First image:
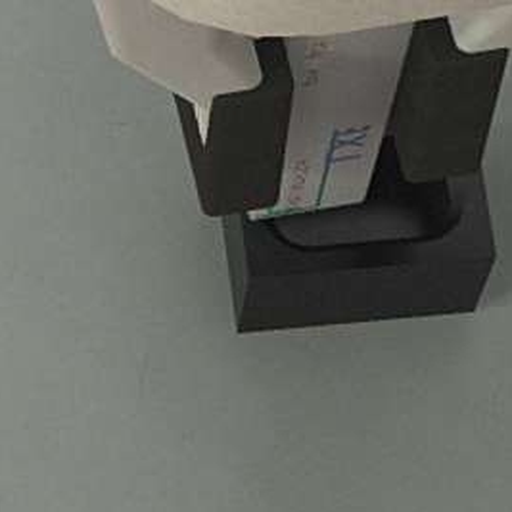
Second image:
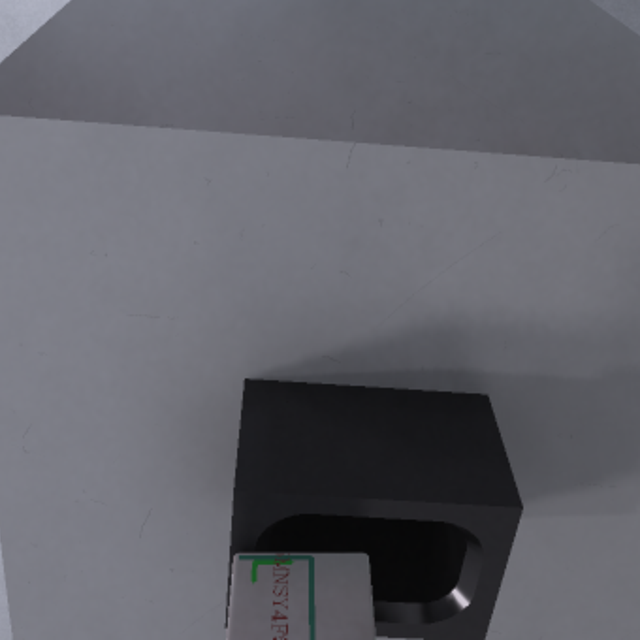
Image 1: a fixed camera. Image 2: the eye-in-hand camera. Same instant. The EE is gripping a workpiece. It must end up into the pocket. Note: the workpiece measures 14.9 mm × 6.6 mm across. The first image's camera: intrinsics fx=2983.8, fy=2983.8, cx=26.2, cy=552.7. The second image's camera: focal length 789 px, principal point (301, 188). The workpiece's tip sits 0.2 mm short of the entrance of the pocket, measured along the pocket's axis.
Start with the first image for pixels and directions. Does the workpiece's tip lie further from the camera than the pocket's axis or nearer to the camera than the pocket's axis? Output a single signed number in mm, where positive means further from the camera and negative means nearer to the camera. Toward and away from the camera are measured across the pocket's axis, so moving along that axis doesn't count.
-2.6
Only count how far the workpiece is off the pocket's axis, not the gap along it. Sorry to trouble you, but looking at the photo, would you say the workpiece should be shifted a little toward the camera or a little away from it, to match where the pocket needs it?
away
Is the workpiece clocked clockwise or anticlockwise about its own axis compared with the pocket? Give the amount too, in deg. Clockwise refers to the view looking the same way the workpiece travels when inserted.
5° anticlockwise
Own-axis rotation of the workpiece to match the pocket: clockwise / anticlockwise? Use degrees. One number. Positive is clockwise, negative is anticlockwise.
5
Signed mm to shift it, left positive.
-6.9 mm
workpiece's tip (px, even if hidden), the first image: (301, 188)
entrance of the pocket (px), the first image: (360, 184)
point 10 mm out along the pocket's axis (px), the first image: (370, 149)
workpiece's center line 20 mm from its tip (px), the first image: (318, 117)
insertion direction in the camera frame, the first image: [-0.01, 0.31, 0.95]
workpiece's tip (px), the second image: (301, 568)
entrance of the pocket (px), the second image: (366, 571)
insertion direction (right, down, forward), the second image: [0.00, -0.45, 0.89]
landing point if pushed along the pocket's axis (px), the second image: (301, 567)
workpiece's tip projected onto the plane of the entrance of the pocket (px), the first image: (301, 189)
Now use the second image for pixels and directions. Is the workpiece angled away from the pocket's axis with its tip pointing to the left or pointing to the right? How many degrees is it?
0°
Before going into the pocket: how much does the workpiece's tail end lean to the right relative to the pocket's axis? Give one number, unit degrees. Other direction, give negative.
0
